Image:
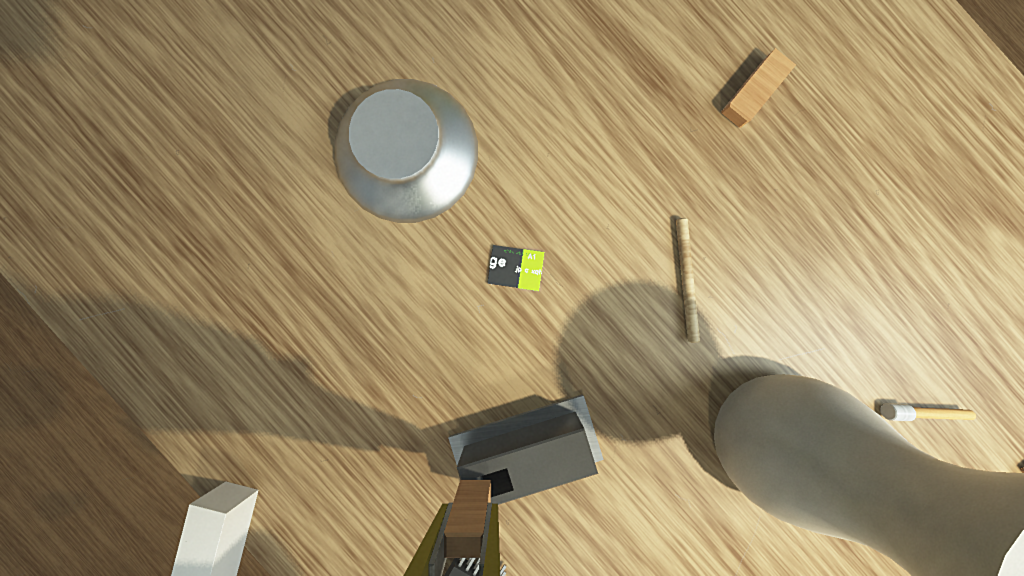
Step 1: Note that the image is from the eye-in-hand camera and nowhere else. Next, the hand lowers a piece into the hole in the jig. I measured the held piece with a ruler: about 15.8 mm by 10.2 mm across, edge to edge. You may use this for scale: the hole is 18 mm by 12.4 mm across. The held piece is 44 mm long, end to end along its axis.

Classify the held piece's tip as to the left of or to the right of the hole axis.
Left
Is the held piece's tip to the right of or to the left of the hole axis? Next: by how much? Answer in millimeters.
9.3 mm left
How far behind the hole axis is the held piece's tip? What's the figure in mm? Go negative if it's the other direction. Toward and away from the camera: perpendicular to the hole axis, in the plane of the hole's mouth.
+2.3
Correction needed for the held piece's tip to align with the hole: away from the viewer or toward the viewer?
Toward
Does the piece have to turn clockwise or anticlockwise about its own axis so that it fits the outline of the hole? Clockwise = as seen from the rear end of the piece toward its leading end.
Anticlockwise
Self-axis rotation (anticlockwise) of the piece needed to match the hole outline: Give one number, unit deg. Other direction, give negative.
+17
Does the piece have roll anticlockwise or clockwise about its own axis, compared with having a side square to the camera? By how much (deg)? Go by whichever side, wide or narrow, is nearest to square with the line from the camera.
12 degrees anticlockwise
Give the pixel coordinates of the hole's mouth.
(494, 484)
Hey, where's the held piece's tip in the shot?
(475, 488)
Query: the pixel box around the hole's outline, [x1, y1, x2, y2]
[474, 468, 514, 500]
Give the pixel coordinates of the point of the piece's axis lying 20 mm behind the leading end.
(470, 511)
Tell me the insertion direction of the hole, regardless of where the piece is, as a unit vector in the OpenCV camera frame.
[0.00, 0.00, 1.00]
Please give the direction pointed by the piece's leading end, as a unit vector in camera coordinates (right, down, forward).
[0.00, 0.00, 1.00]
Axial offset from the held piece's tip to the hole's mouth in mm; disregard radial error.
2.8 mm
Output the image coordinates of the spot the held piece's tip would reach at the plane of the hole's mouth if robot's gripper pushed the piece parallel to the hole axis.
(476, 485)
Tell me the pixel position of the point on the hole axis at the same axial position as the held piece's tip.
(494, 487)
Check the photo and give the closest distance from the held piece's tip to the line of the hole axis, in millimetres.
9.6
